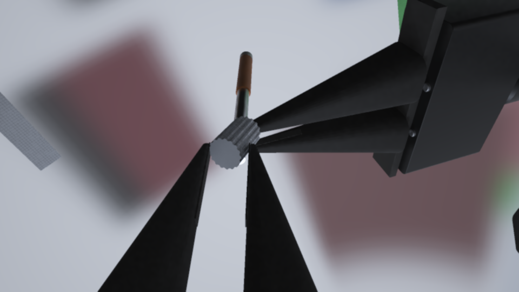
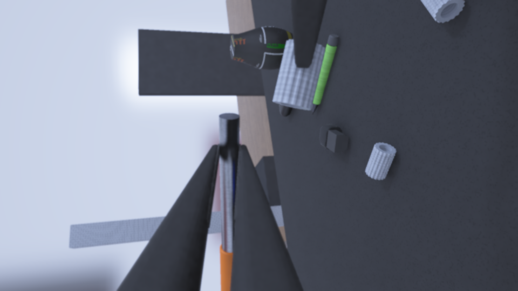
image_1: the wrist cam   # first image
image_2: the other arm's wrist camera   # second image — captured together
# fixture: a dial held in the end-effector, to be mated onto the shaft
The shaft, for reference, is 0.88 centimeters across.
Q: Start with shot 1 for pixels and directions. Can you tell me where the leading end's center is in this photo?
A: [245, 130]
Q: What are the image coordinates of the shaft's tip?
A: [237, 158]
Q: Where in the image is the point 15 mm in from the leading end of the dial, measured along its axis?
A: [232, 145]
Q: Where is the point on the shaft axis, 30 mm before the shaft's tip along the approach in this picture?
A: [233, 201]
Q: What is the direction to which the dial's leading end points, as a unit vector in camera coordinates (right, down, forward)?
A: [0.36, -0.48, 0.81]
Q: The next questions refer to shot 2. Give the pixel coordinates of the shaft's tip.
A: [229, 115]
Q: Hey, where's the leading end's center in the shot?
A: [291, 105]
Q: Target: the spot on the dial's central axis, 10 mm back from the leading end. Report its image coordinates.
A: [297, 80]
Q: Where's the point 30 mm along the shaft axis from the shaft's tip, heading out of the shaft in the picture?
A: [228, 40]
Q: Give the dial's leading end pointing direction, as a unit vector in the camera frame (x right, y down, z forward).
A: [-0.22, 0.97, 0.07]
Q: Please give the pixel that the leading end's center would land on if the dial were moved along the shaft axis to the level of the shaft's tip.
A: [290, 123]
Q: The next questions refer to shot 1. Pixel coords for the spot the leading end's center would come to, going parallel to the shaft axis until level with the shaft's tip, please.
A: [246, 121]
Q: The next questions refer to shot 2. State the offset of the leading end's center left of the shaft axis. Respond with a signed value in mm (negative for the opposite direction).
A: -25.1
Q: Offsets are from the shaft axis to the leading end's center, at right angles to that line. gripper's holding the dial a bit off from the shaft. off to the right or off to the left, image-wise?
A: to the right
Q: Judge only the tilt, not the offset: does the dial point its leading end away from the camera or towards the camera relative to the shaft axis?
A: towards
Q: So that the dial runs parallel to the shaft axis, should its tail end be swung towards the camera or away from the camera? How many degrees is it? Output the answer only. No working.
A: towards, 20°
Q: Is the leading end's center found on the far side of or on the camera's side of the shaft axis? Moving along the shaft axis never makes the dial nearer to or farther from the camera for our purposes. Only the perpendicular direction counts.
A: camera's side
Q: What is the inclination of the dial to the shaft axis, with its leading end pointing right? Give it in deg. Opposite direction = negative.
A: -11
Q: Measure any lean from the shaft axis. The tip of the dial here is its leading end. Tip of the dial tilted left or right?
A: Left
